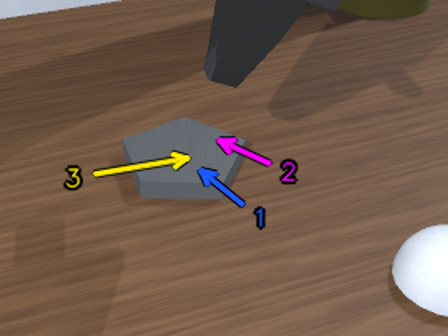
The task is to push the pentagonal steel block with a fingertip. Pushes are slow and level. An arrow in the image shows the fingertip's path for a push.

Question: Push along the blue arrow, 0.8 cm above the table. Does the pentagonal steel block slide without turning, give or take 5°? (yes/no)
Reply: yes
